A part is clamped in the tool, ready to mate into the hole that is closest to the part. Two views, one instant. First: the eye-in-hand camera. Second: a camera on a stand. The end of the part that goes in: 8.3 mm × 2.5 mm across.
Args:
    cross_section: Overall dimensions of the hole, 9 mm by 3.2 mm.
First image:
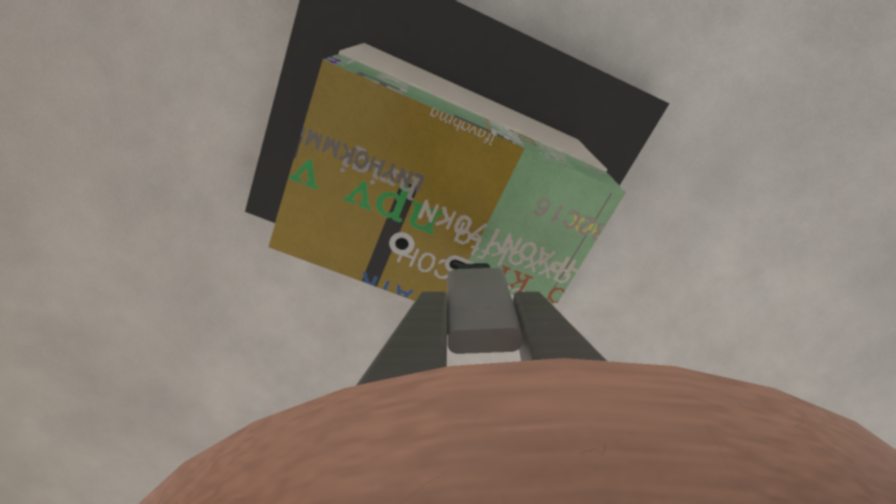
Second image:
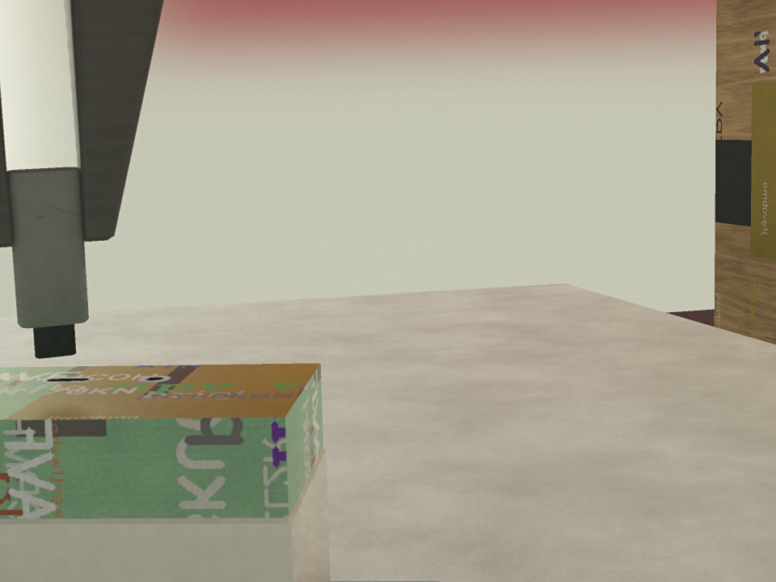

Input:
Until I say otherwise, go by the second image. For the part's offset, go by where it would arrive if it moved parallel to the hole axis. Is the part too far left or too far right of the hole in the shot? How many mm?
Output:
Left, 2 mm
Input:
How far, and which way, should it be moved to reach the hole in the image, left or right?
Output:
2 mm right
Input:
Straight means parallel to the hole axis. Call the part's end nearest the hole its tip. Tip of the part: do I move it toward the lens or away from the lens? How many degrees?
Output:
Toward the lens, 7°
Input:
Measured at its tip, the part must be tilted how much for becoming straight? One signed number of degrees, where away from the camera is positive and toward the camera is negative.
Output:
-7°
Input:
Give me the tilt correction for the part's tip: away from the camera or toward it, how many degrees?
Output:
Toward the camera, 7°
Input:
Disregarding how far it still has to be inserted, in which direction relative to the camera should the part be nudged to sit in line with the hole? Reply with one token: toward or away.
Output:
away
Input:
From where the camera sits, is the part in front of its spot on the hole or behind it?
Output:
in front
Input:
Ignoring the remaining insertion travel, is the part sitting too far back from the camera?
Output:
No.
